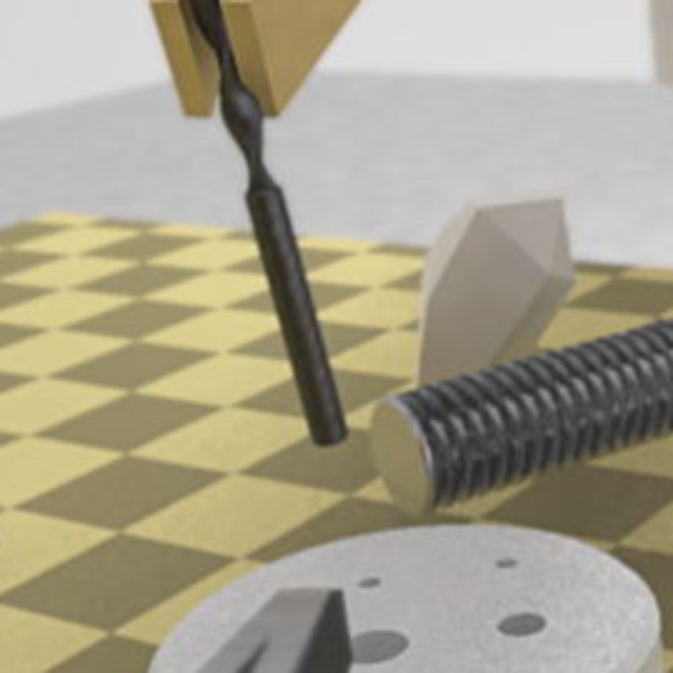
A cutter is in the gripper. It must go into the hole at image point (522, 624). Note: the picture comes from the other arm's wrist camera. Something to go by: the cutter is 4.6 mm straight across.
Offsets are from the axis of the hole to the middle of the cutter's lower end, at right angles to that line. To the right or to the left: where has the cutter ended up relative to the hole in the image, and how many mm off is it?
To the left, 19.8 mm
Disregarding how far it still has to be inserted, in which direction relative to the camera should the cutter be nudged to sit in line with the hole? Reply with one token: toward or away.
toward
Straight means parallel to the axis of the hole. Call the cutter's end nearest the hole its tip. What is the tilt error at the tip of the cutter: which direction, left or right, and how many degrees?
Right, 6°
